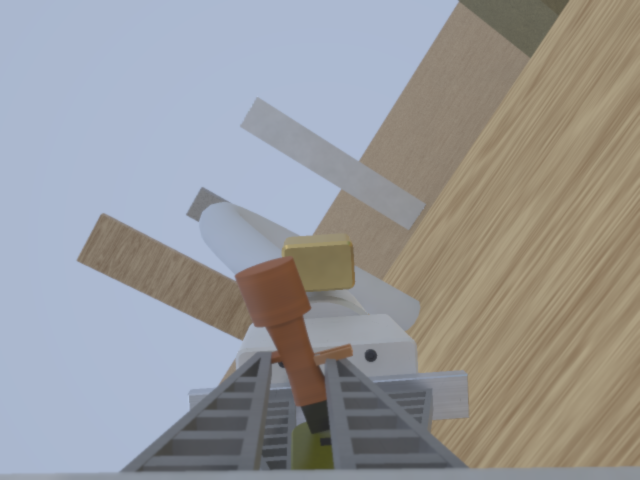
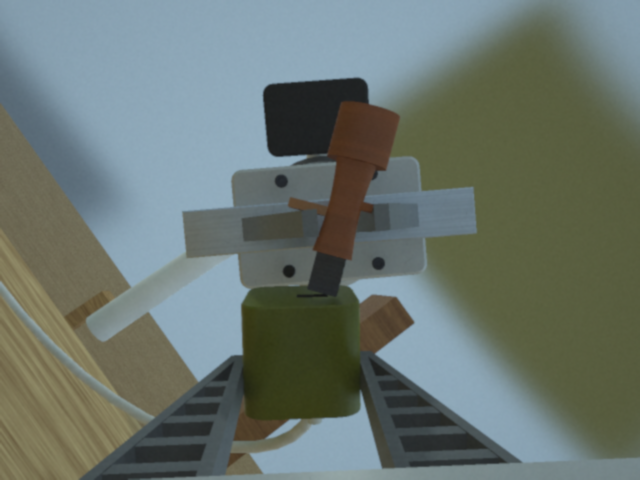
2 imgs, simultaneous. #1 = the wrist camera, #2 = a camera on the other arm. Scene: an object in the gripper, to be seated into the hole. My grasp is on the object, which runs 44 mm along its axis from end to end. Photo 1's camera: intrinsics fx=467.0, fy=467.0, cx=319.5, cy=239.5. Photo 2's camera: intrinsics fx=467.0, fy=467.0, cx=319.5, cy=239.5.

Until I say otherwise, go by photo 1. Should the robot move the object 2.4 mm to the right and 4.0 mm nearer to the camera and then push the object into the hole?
Not yet. Tilt the object's back end 15.9° to the right and 7.3° further from the camera, pivoting on its tip. Turn it 8.8° anticlockwise, as seen from its back end. Then make that move, and slide it straight in.
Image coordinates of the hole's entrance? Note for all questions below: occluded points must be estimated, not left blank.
(335, 440)
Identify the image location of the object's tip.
(325, 427)
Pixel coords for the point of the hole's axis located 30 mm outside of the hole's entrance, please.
(329, 319)
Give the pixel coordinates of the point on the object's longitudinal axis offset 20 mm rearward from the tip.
(298, 357)
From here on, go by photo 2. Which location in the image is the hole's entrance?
(312, 295)
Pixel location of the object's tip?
(322, 293)
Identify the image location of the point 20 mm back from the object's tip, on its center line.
(344, 209)
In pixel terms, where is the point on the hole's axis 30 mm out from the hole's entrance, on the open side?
(309, 169)
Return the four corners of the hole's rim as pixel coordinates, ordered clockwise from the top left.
(296, 294), (327, 293), (328, 296), (296, 297)
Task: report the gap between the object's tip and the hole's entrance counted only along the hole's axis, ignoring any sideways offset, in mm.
1.4
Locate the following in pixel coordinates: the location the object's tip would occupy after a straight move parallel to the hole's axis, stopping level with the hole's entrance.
(322, 299)
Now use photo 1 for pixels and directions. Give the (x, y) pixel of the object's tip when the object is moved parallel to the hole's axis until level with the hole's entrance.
(325, 432)
